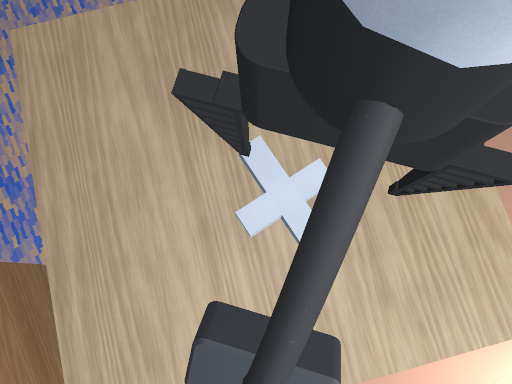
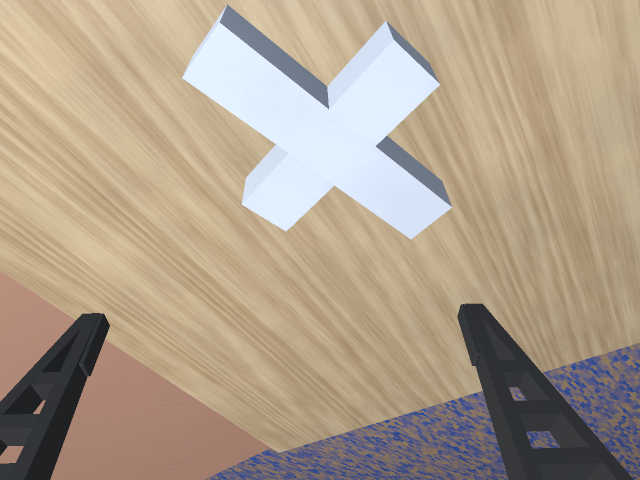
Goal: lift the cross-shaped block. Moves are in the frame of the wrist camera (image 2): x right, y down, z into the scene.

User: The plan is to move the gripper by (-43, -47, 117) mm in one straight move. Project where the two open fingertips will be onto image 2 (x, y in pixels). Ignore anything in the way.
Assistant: (125, 195) and (314, 190)

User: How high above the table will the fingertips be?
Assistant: -20 mm

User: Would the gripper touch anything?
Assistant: Yes

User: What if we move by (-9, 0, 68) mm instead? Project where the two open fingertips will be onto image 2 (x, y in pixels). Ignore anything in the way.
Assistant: (157, 292) and (391, 286)
